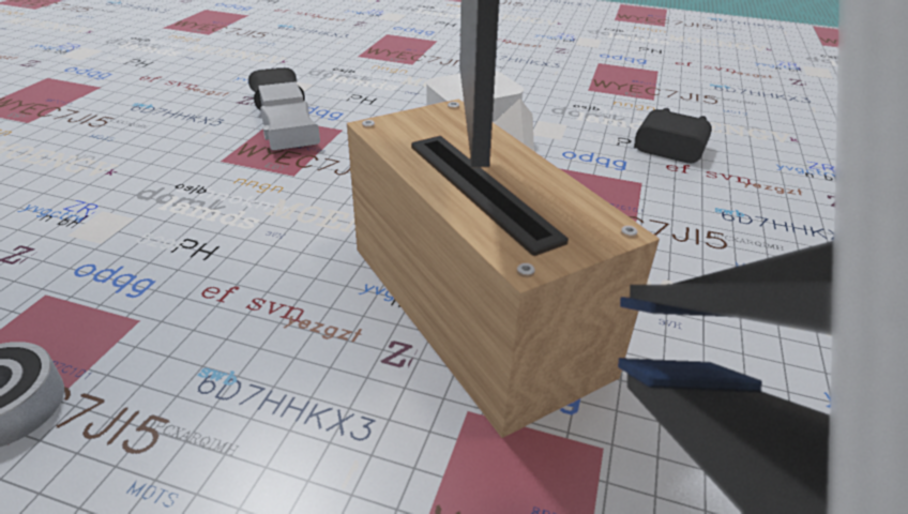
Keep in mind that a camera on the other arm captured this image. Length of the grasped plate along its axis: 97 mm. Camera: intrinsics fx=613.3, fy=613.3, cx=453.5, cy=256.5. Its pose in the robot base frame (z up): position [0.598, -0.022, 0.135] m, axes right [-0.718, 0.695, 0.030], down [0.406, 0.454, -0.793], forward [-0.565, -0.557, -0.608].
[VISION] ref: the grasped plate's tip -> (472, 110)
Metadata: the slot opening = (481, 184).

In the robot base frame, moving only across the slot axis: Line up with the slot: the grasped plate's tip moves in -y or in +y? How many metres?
+y, 0.0014 m

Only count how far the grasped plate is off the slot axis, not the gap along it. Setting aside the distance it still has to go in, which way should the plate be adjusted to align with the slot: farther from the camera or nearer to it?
Farther

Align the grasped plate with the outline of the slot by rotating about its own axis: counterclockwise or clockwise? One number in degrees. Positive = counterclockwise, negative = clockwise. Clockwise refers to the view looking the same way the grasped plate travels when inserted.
29

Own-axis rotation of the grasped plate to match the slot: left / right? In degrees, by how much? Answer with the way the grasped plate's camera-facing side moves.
right, 29 degrees

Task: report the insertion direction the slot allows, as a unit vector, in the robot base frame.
[0.00, 0.00, -1.00]

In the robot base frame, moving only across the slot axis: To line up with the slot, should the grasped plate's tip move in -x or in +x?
-x

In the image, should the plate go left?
No

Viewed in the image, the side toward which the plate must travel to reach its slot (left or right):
Right

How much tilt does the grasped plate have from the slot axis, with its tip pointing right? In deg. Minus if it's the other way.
1

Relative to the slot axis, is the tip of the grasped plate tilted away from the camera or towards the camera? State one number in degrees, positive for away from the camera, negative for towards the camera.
1

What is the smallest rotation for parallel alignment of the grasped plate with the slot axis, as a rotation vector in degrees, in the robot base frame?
[0, -1, 0]

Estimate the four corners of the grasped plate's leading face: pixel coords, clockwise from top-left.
(459, 68), (473, 68), (490, 167), (471, 168)

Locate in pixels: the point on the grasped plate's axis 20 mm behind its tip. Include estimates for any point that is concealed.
(475, 30)

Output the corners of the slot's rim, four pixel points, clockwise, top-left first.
(423, 143), (437, 140), (553, 235), (536, 240)

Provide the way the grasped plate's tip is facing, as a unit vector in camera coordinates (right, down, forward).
[-0.02, 0.78, 0.62]

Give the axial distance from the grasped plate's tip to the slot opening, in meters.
0.0223 m

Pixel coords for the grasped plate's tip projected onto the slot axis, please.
(486, 108)

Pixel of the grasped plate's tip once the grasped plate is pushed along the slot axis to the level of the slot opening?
(468, 186)

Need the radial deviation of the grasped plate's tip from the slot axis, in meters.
0.0038 m
